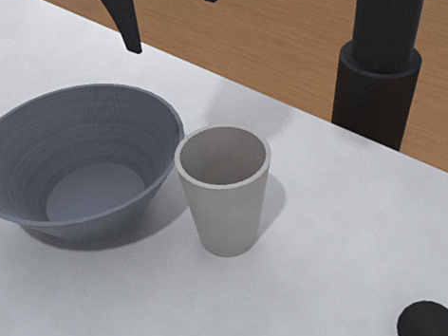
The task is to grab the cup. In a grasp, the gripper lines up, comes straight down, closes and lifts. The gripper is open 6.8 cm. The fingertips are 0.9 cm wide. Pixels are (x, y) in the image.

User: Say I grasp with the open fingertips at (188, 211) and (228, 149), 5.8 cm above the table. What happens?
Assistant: It's held firmly, and lifts cleanly.
